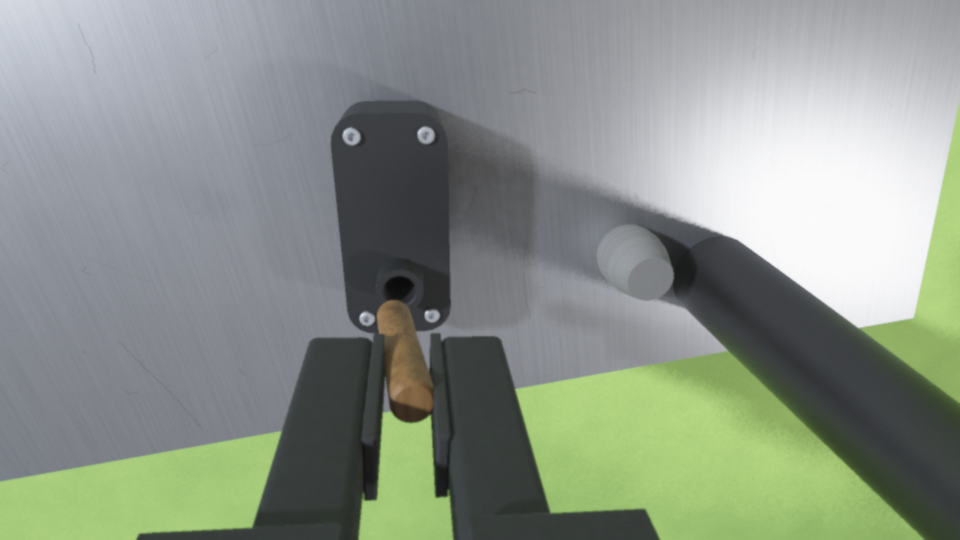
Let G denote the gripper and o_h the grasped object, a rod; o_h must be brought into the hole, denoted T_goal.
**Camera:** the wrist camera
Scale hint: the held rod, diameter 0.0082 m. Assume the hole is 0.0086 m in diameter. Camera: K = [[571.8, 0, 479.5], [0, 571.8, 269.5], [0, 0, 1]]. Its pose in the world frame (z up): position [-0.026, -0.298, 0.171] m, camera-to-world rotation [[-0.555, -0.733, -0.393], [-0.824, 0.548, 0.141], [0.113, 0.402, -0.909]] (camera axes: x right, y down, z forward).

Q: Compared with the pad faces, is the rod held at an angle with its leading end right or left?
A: Left

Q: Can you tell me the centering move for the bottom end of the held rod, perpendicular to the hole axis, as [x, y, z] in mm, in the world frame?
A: [-0.2, -1.6, 0.0]

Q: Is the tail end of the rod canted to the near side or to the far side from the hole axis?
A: Near side

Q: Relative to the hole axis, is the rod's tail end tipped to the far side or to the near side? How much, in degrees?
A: Near side, 10°

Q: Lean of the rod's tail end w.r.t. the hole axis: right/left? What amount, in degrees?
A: Right, 5°

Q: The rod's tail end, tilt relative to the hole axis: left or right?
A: Right

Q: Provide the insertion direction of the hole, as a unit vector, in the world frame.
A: [0.00, 0.00, -1.00]

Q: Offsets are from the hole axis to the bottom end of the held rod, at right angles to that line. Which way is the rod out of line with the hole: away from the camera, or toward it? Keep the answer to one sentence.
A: It is out of line away from the camera.

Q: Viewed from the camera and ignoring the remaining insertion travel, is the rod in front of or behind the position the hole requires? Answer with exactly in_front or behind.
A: behind

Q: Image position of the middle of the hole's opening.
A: (399, 291)

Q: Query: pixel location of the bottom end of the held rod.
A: (393, 315)

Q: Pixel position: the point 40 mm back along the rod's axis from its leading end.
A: (409, 384)

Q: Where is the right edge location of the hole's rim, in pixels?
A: (415, 291)

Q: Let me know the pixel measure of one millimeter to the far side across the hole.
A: 3.4

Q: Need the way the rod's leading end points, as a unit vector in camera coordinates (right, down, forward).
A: [-0.21, -0.24, 0.95]

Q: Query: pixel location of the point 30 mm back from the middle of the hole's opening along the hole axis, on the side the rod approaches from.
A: (397, 350)

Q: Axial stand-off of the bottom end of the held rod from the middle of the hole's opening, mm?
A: 11.9 mm

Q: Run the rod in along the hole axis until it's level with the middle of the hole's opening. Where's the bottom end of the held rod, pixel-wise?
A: (394, 294)

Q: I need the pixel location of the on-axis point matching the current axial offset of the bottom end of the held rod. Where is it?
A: (399, 312)

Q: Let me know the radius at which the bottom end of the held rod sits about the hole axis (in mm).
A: 1.6 mm
